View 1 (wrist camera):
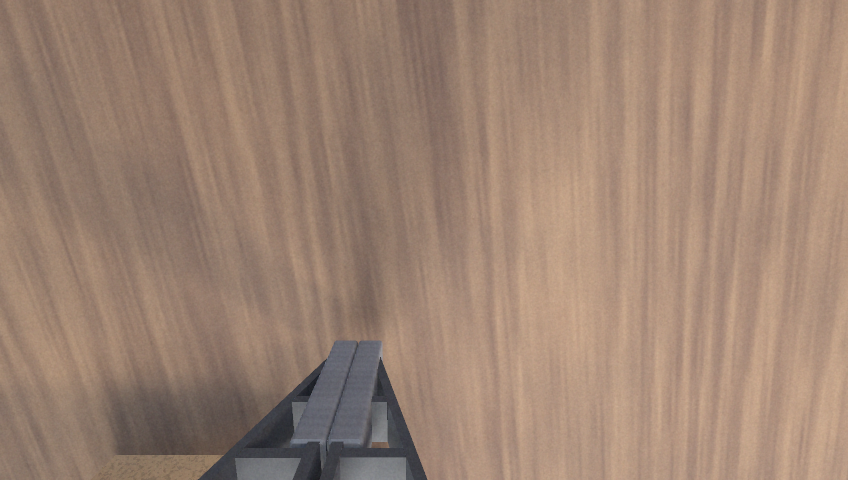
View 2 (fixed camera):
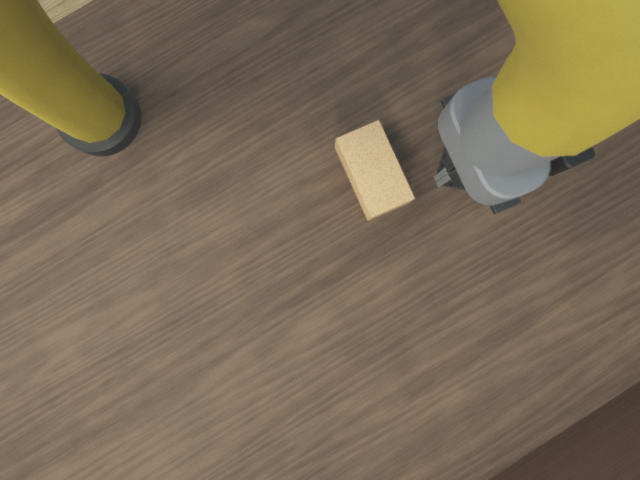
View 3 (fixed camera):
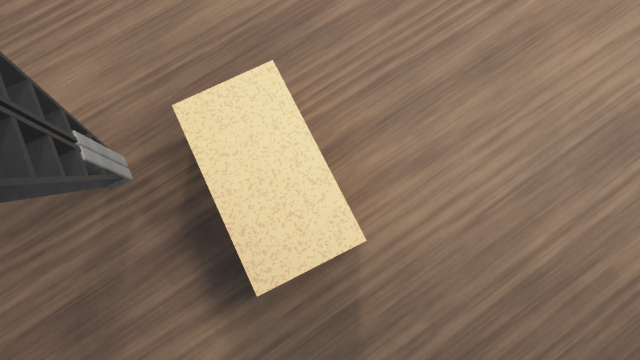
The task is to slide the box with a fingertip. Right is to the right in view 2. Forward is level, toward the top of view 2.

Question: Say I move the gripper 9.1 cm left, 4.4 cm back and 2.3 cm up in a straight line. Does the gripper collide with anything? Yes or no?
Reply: Yes
